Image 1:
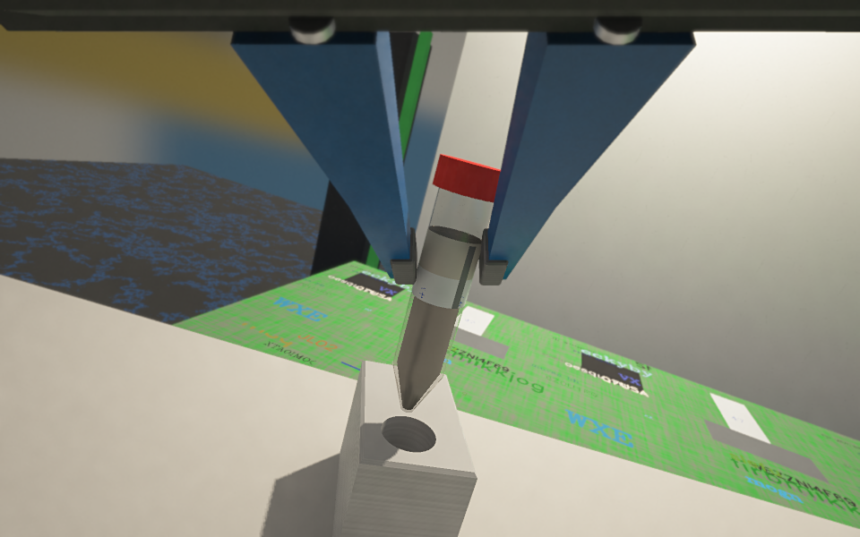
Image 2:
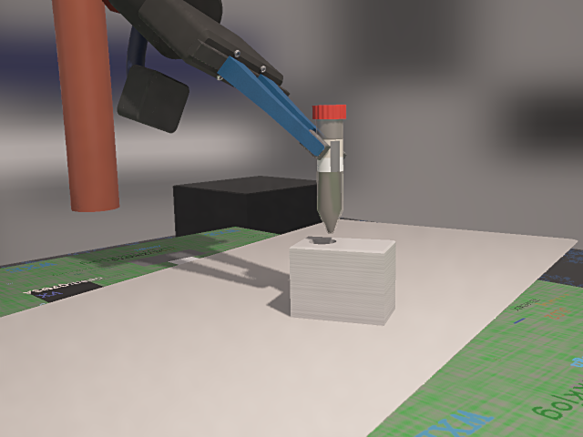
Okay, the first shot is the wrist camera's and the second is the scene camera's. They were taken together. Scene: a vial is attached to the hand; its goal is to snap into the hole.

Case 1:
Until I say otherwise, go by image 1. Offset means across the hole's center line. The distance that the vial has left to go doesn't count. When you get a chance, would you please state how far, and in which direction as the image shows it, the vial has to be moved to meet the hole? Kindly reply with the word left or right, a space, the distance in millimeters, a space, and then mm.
right 3 mm
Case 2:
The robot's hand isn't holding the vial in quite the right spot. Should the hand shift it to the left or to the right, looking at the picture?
It should shift it to the right.
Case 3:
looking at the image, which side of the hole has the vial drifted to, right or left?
left
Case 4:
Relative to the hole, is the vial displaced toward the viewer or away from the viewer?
Away from the viewer
